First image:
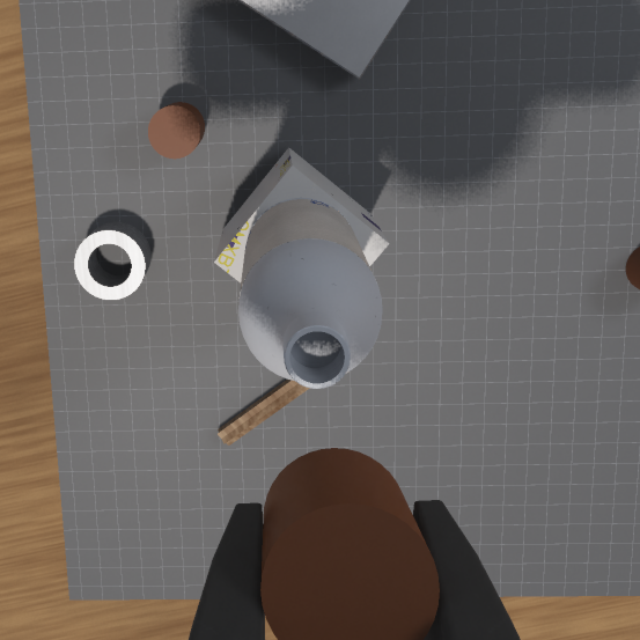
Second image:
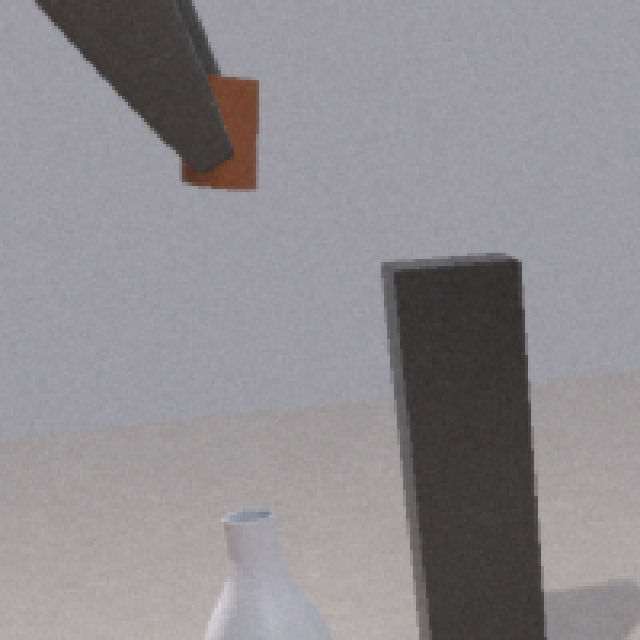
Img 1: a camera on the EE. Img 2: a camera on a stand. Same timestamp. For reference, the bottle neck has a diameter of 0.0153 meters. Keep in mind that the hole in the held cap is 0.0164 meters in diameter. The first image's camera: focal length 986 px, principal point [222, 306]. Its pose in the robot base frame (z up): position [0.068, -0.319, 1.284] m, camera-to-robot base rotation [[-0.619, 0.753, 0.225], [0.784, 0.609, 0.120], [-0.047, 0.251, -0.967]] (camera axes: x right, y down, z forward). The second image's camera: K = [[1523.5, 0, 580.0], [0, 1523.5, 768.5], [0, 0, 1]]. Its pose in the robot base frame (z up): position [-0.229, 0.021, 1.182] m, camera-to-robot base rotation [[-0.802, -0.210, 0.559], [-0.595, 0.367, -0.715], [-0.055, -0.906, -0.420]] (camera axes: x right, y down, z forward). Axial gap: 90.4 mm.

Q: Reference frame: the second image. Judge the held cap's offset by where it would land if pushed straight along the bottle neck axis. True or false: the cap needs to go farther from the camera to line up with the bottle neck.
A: False
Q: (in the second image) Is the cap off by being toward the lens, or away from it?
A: Away from the lens, 1 mm.
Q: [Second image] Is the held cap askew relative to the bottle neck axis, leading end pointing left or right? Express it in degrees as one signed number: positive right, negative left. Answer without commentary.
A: -9
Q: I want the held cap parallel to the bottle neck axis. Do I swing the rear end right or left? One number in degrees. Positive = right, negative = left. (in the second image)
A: -9
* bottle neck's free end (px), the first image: [317, 357]
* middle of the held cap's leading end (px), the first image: [334, 517]
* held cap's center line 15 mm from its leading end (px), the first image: [342, 554]
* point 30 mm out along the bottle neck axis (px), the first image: [324, 402]
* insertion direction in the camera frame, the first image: [0.05, -0.25, 0.97]
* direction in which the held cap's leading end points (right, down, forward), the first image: [0.05, -0.09, 0.99]
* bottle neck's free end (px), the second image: [248, 515]
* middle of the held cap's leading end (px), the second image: [219, 185]
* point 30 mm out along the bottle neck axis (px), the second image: [233, 413]
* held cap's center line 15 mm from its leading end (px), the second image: [220, 125]
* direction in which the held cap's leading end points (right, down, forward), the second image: [-0.11, 0.91, 0.41]
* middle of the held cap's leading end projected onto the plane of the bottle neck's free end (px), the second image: [266, 513]
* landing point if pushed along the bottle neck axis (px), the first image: [309, 336]
